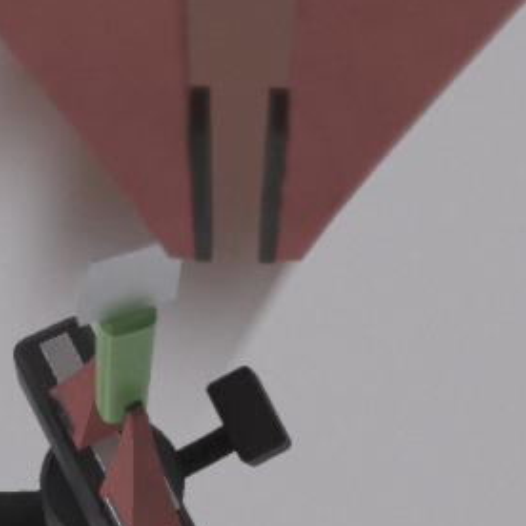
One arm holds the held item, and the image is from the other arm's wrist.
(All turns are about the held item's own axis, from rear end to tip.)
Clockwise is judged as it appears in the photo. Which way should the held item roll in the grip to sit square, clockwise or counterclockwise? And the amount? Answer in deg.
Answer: Counterclockwise, 9.0 degrees
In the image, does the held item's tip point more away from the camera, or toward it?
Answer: Toward
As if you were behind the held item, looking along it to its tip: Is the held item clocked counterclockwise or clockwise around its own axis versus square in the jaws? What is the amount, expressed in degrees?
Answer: Counterclockwise, 9.0 degrees
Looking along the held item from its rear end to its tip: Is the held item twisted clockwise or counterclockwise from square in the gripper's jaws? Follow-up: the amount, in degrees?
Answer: Counterclockwise, 9.0 degrees
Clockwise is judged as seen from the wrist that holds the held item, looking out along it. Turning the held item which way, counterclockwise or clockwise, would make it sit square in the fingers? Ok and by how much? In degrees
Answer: Clockwise, 9.0 degrees
